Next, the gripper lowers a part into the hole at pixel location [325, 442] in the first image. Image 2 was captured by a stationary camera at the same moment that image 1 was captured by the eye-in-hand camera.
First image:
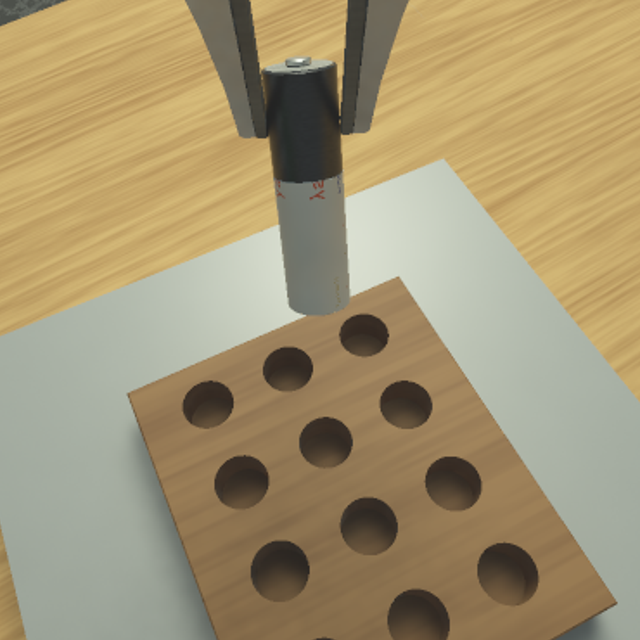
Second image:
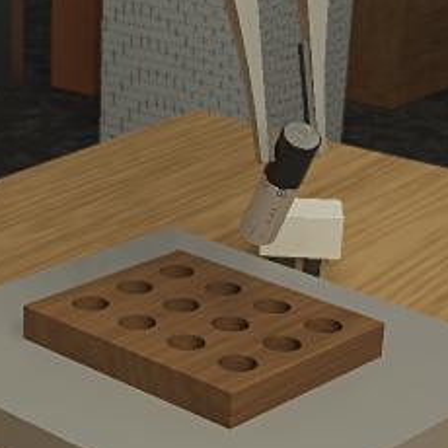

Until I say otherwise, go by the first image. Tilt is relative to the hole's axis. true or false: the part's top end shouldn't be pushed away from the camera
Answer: true
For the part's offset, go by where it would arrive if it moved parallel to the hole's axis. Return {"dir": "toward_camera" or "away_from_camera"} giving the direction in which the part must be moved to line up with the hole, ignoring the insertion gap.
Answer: {"dir": "toward_camera"}
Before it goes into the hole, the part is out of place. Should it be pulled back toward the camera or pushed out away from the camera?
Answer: Pulled back
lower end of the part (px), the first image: [319, 301]
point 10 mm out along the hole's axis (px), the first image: [325, 429]
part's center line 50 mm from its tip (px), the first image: [298, 65]
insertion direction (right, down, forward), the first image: [0.04, 0.47, 0.88]
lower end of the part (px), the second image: [257, 231]
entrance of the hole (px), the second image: [230, 323]
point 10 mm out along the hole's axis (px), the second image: [231, 300]
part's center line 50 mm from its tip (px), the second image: [301, 135]
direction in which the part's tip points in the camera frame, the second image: [-0.23, 0.60, 0.77]
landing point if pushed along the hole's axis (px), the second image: [250, 342]
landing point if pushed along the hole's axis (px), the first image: [323, 383]
